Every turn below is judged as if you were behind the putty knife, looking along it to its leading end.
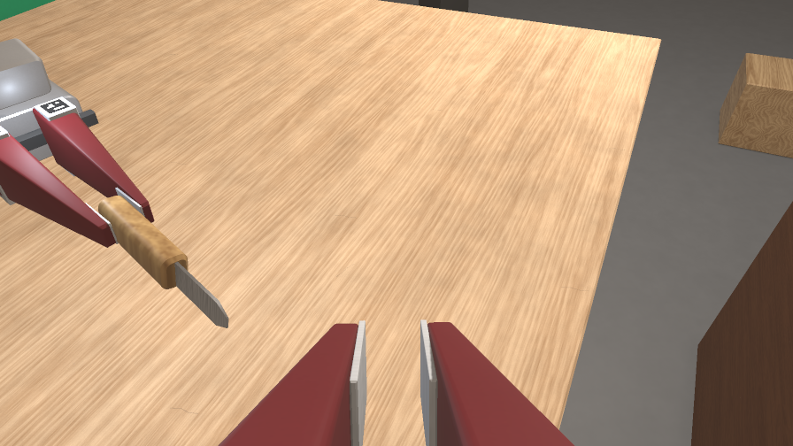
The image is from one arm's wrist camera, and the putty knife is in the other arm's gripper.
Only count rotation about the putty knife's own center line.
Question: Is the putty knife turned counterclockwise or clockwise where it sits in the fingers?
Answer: counterclockwise
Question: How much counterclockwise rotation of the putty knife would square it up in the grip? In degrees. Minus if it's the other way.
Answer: -11
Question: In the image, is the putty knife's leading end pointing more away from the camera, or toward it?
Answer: toward
